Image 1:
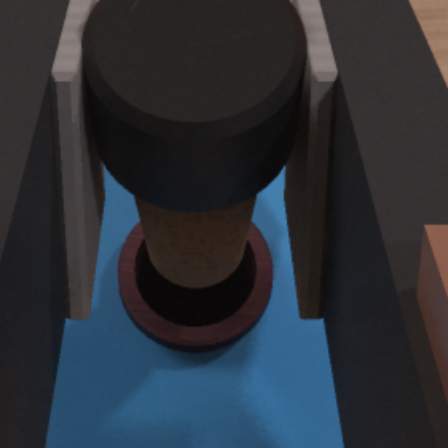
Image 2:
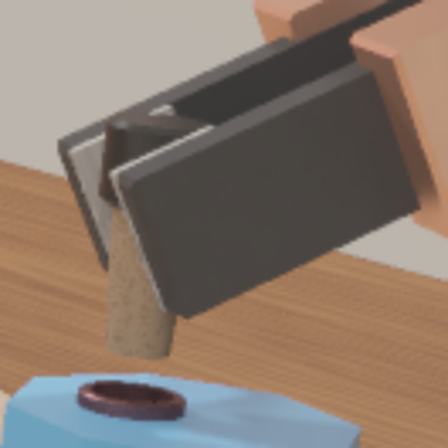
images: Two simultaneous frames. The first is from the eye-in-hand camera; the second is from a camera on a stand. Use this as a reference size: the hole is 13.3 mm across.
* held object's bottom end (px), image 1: [196, 241]
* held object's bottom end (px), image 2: [137, 351]

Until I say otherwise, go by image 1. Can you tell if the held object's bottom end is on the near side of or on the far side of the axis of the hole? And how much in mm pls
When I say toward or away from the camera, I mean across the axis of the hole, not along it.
0 mm

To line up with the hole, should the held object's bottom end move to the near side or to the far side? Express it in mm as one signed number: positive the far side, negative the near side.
0
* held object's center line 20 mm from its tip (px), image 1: [195, 142]
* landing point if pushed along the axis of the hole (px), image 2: [132, 392]
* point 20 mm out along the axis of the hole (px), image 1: [195, 178]
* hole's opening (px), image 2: [132, 392]
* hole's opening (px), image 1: [195, 267]
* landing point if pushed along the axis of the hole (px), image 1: [196, 267]
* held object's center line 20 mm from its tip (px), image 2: [152, 224]
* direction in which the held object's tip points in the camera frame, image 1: [0.01, 0.61, 0.79]
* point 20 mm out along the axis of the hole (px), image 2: [147, 266]
